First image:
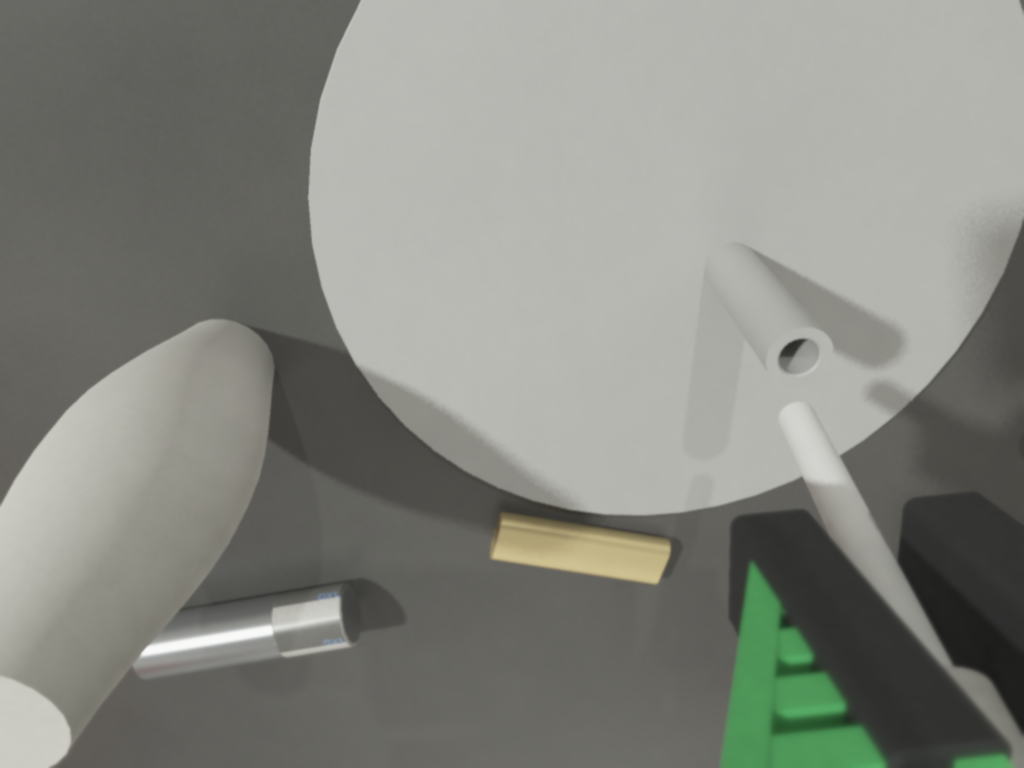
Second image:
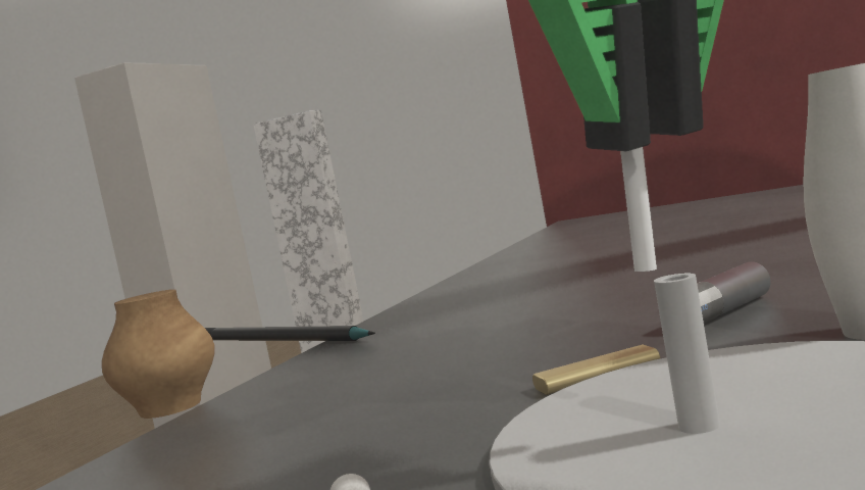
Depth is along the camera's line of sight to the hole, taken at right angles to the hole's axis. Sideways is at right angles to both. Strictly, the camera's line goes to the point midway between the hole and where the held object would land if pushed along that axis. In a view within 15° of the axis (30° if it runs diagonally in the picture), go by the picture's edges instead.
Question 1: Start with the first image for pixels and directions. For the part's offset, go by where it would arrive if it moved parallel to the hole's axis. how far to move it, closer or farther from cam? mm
closer, 7.1 mm
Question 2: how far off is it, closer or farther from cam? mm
farther, 7.1 mm
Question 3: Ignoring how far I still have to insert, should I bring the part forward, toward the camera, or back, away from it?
I should bring it forward.
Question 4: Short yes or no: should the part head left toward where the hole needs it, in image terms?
No
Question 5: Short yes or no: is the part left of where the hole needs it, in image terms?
Yes
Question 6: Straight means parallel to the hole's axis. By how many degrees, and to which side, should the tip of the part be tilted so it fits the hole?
4° to the left
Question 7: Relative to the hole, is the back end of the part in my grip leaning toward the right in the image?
No
